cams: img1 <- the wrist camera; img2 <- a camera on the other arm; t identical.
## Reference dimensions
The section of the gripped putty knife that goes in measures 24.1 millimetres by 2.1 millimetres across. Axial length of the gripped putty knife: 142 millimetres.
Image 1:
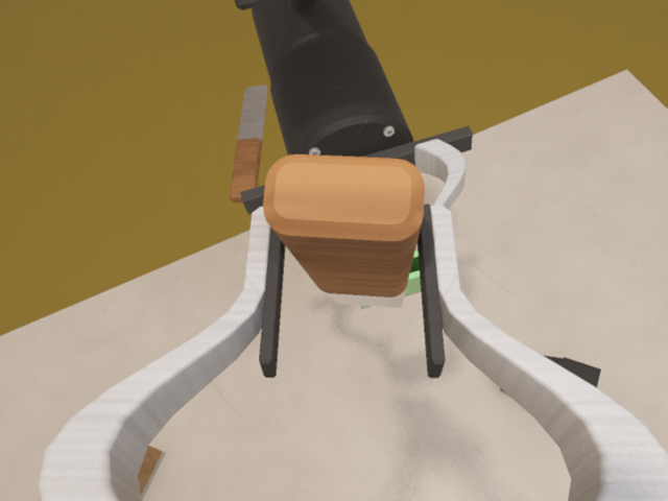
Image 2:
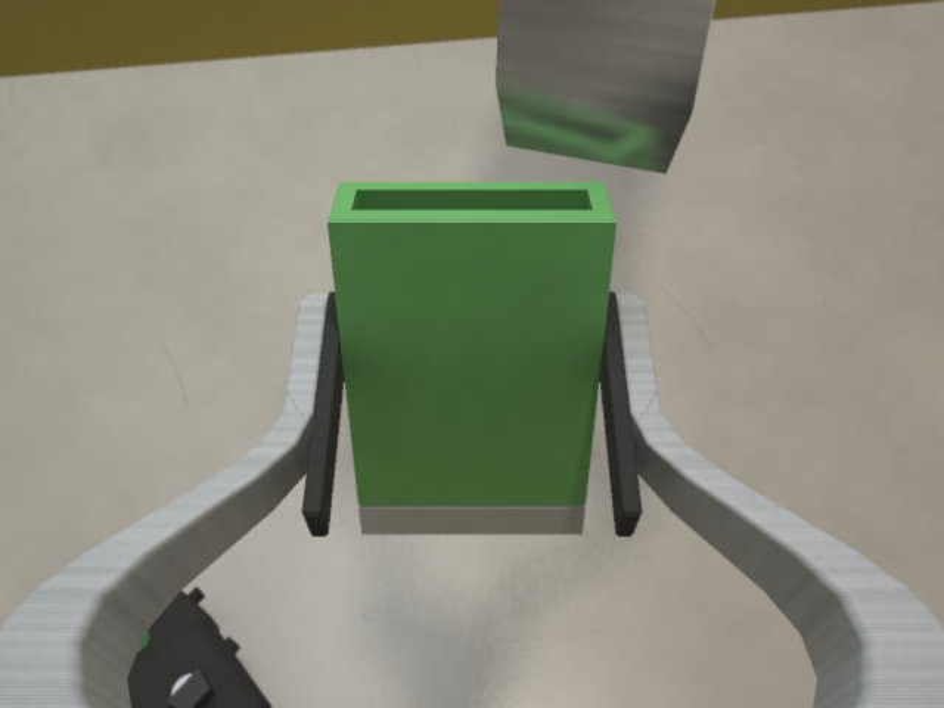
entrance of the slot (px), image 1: [397, 269]
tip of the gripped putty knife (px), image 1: [369, 304]
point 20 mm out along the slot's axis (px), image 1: [400, 259]
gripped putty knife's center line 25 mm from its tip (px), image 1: [367, 296]
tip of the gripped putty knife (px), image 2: [585, 158]
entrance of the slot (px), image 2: [471, 199]
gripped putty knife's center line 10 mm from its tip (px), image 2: [594, 78]
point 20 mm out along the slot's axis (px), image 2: [471, 21]
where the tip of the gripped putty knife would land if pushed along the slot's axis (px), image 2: [584, 165]
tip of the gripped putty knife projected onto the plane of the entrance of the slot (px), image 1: [369, 304]
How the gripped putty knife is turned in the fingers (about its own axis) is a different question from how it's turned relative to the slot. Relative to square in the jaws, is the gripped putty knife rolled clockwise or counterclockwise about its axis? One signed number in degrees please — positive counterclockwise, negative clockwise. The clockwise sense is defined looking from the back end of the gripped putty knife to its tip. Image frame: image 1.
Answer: -4
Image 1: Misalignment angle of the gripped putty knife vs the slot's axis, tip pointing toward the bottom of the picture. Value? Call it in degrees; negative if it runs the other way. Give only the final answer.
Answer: 0
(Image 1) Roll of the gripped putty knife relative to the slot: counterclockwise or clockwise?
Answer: clockwise
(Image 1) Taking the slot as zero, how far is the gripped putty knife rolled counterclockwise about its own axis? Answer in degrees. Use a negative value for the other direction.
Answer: -20
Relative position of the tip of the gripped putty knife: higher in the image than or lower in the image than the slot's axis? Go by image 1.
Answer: lower
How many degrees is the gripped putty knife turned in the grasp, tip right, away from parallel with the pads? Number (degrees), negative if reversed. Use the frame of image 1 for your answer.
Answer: 3
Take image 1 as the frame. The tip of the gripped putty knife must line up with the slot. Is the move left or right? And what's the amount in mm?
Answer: right, 11 mm
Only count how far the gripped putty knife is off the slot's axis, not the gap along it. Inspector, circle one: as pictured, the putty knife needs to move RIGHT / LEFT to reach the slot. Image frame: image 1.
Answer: Right
